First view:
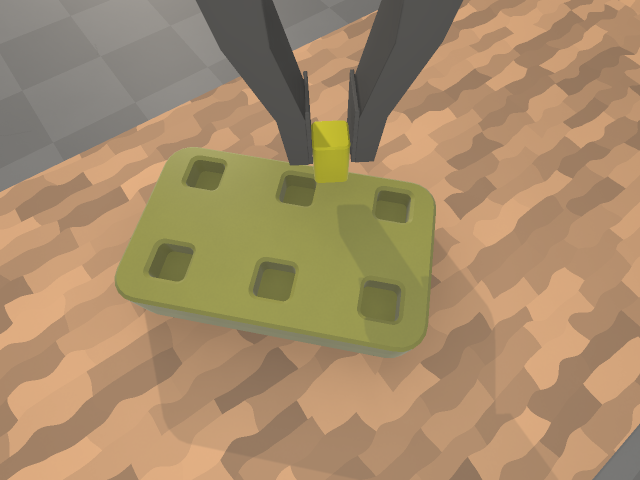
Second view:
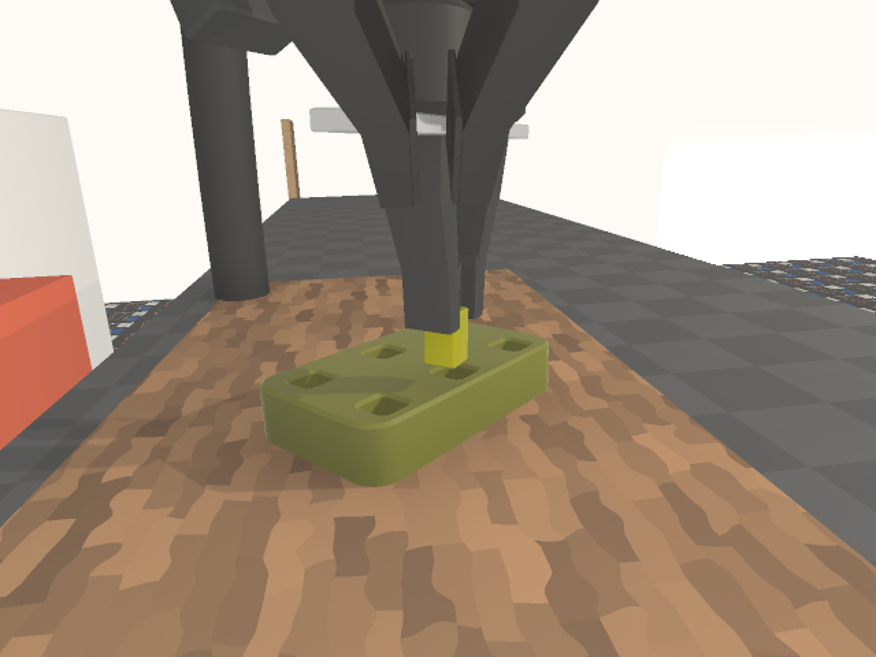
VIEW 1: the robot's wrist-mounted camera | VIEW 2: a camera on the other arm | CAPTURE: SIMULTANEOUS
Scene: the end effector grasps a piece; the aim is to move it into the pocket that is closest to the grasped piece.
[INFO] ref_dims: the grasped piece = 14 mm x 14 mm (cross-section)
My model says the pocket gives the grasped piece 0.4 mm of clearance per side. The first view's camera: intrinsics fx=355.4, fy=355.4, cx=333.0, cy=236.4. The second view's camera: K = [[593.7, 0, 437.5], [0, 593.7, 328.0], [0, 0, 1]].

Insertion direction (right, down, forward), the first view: [-0.02, 0.41, 0.91]
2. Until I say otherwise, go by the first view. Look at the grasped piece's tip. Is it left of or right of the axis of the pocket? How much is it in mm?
Right, 14.5 mm
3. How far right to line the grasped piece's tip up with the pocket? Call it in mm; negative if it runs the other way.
-14.5
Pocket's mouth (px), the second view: (455, 370)
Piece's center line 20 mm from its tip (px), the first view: (330, 136)
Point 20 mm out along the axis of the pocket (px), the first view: (294, 161)
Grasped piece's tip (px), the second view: (445, 361)
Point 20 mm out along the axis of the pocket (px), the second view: (453, 325)
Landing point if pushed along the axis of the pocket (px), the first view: (330, 181)
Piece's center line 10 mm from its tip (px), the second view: (446, 337)
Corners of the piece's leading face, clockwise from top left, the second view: (424, 364), (438, 354), (466, 359), (453, 369)
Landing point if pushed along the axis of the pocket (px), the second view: (446, 383)
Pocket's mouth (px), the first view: (297, 188)
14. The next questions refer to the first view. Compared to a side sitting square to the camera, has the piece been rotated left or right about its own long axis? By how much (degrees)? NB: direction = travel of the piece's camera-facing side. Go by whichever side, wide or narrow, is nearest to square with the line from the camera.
Right, 3°
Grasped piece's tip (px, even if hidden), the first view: (330, 169)
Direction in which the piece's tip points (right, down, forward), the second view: [-0.01, 0.96, 0.29]
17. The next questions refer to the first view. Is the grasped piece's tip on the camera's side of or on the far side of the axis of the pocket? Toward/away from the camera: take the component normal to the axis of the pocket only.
Far side
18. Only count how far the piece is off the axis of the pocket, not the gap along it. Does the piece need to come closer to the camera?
Yes.
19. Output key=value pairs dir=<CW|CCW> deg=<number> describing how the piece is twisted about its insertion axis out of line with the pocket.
dir=CCW deg=14
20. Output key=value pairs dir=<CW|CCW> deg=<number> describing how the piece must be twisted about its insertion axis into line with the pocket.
dir=CW deg=14
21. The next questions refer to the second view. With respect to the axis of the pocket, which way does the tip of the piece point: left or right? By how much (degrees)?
Left, 2°
